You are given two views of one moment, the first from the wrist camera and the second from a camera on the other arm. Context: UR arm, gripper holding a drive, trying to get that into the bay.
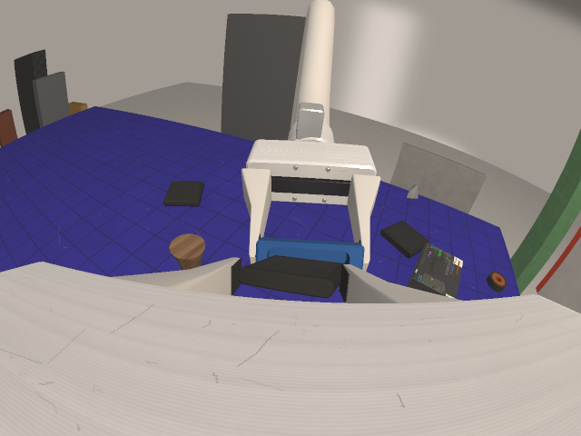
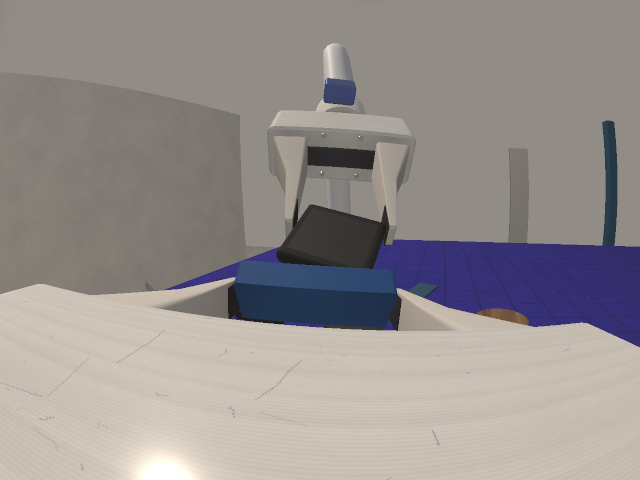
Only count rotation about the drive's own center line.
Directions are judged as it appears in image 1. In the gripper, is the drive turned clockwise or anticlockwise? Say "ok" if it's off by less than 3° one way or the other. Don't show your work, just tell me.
ok

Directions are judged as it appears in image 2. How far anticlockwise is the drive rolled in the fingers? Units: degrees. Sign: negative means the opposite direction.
0

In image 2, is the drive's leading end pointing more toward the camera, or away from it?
toward

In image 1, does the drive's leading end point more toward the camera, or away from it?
away

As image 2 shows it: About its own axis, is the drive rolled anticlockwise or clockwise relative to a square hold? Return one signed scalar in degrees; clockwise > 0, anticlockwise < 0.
0
